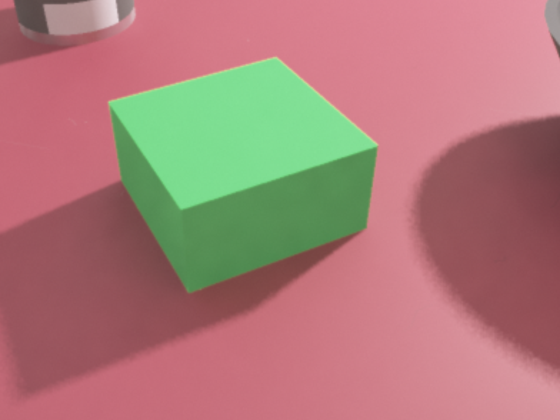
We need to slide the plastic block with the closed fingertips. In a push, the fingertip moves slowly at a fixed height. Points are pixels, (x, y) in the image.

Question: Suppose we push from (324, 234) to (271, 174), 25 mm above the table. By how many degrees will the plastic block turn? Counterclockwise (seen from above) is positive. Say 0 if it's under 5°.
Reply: 0
